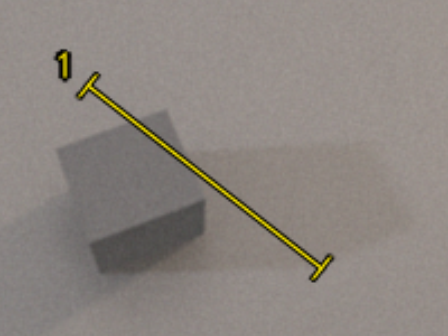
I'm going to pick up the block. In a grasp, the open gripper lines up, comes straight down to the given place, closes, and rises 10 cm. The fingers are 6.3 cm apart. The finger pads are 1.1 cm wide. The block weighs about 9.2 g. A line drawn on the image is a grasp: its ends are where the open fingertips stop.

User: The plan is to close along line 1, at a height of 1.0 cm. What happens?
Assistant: It slips out as the fingers close.
